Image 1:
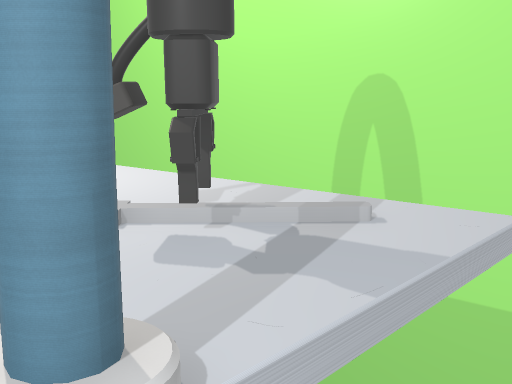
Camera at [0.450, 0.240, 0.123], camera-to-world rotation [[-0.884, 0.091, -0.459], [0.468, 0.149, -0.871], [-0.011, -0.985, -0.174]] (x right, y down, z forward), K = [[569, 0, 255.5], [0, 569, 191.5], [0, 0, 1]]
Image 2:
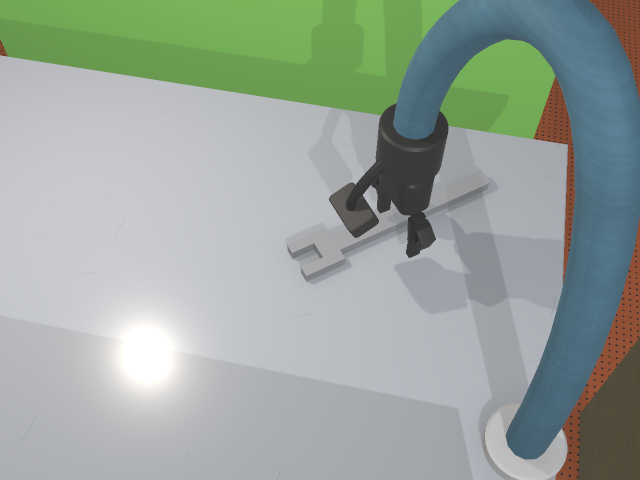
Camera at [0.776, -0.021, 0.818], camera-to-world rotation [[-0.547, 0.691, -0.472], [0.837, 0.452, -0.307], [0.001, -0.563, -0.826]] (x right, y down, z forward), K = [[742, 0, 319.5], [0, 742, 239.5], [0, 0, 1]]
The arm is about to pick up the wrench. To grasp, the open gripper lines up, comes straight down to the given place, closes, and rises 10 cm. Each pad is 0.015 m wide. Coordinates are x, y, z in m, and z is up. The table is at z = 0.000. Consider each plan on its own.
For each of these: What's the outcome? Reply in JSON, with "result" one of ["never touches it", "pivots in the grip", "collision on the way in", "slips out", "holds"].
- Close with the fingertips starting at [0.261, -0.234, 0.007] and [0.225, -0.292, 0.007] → {"result": "holds"}
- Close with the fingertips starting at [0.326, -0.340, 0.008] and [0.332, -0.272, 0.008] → {"result": "collision on the way in"}
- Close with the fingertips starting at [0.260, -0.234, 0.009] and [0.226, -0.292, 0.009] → {"result": "holds"}
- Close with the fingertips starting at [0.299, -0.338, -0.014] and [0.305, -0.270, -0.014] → {"result": "collision on the way in"}
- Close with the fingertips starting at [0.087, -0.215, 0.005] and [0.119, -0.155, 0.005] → {"result": "pivots in the grip"}
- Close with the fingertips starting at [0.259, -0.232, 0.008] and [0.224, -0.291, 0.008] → {"result": "holds"}
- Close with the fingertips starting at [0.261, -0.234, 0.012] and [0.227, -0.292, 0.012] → {"result": "holds"}
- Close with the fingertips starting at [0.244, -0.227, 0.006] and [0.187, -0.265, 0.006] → {"result": "pivots in the grip"}
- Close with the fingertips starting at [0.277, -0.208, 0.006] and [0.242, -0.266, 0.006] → {"result": "collision on the way in"}
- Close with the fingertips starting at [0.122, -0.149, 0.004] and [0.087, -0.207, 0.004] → {"result": "pivots in the grip"}
